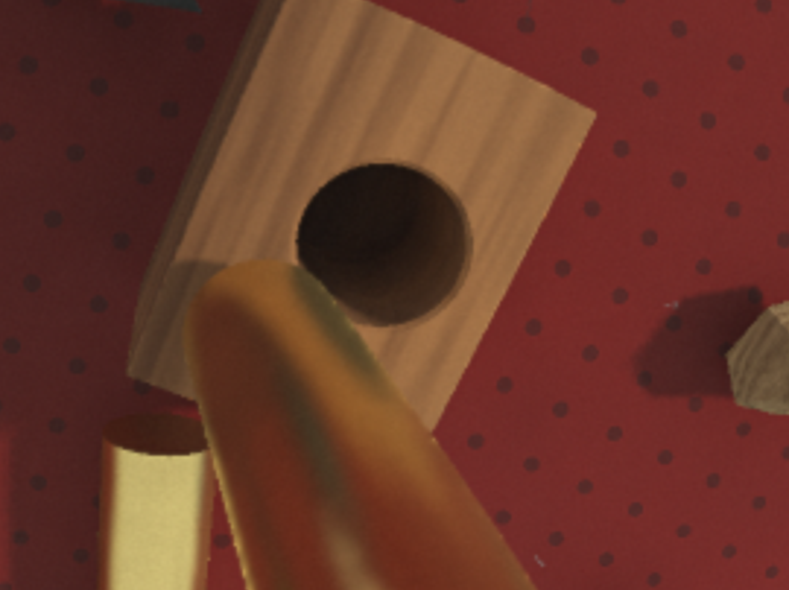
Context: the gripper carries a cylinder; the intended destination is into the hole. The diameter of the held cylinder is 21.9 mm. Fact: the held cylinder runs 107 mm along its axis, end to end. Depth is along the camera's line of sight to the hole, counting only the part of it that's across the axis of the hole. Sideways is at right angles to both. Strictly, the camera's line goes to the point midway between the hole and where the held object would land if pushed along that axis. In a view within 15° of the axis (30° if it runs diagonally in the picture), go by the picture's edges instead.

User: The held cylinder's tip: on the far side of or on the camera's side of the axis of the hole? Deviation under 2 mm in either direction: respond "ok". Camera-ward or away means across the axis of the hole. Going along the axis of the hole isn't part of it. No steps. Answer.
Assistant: Far side
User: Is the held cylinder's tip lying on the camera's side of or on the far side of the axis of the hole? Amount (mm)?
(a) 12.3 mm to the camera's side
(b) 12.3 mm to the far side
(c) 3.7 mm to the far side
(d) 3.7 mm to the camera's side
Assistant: c
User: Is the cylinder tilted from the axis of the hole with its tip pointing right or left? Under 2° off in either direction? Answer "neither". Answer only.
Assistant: Left
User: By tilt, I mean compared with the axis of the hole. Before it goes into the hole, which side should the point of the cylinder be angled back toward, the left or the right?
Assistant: It should be angled back toward the right.
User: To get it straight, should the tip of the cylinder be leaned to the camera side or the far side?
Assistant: Lean it 2° to the far side.
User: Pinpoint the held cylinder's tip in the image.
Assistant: (262, 335)
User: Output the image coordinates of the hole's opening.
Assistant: (382, 247)
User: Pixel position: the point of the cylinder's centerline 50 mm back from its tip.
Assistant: (333, 484)
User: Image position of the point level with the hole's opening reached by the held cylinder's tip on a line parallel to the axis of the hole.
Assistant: (259, 320)
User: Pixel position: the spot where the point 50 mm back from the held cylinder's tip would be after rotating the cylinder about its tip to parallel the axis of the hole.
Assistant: (288, 482)
